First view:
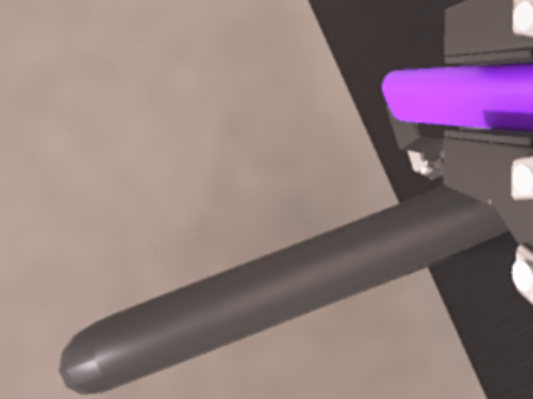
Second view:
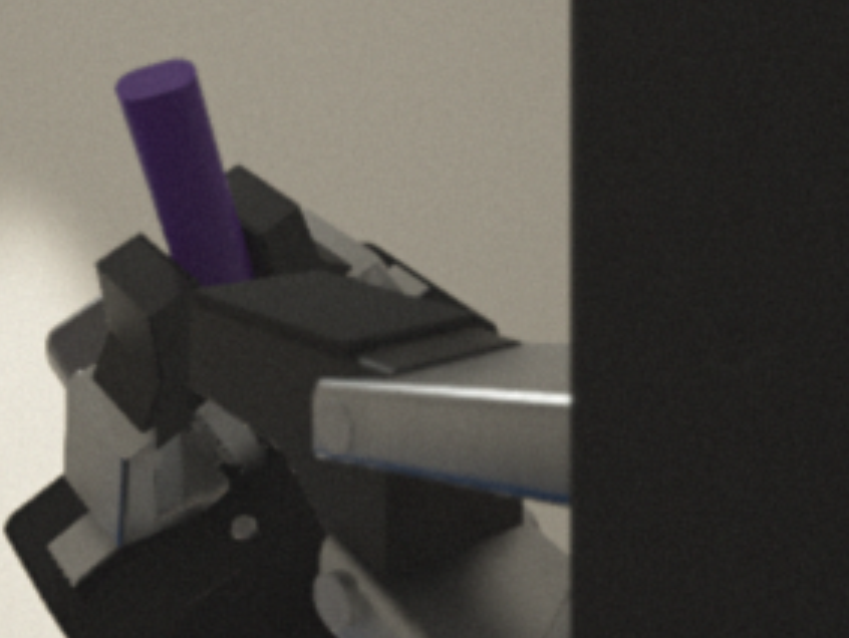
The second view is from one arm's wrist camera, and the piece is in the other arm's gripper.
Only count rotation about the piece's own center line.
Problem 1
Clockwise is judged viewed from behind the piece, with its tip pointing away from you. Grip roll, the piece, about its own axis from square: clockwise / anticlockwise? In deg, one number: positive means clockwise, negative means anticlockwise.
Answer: -27

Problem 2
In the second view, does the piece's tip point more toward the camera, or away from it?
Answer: Toward

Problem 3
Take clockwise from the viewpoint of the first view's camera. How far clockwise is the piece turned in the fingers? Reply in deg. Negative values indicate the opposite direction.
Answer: -27

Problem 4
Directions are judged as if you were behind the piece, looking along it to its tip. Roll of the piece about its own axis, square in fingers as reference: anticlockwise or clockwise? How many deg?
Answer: Anticlockwise, 27°
